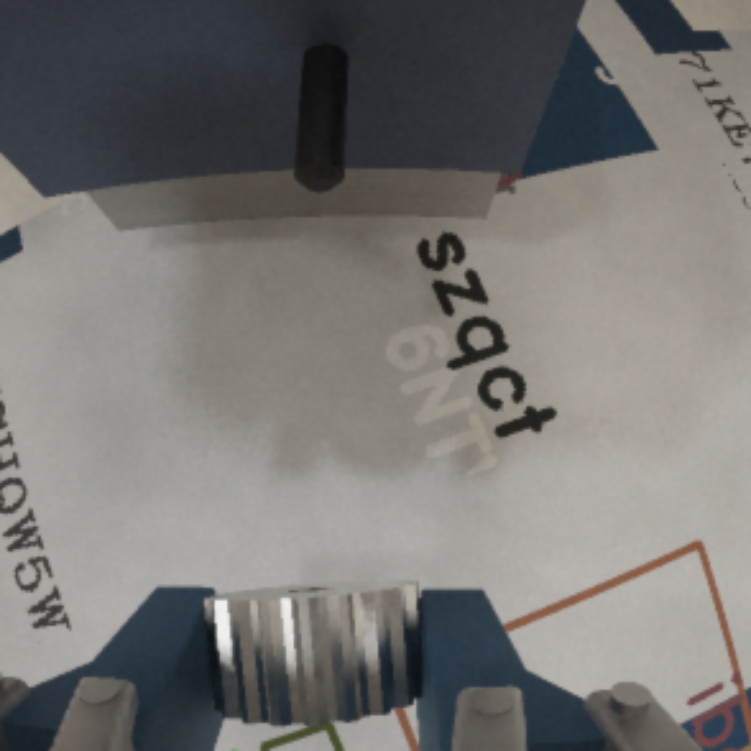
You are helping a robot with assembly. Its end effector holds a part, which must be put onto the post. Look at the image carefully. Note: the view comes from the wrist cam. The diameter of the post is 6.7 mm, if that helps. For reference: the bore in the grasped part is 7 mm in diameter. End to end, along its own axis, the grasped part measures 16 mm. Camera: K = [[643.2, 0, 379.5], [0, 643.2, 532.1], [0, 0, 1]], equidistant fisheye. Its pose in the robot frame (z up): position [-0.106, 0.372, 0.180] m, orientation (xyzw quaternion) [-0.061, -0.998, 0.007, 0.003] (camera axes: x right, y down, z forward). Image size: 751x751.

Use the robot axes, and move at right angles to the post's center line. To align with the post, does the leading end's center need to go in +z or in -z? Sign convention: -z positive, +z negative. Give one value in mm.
-16
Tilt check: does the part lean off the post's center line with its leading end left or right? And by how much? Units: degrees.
5° left
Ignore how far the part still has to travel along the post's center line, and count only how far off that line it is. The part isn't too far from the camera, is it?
Yes, it is.
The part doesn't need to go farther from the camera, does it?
No, it doesn't.
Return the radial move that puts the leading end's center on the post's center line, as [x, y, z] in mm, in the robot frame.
[-1.6, 0.2, 16.4]
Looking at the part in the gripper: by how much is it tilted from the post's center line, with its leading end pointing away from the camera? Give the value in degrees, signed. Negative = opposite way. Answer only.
1
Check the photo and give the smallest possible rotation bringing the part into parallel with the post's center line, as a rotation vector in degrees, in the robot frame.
[0, 0, -5]
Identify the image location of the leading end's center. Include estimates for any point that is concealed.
(310, 589)
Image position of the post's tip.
(318, 185)
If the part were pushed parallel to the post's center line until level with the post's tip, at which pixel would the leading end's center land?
(317, 238)
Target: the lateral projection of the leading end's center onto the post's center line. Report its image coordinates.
(310, 600)
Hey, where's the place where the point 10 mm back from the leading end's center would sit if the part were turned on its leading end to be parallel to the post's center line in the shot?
(311, 658)
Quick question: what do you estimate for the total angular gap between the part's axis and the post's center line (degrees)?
5
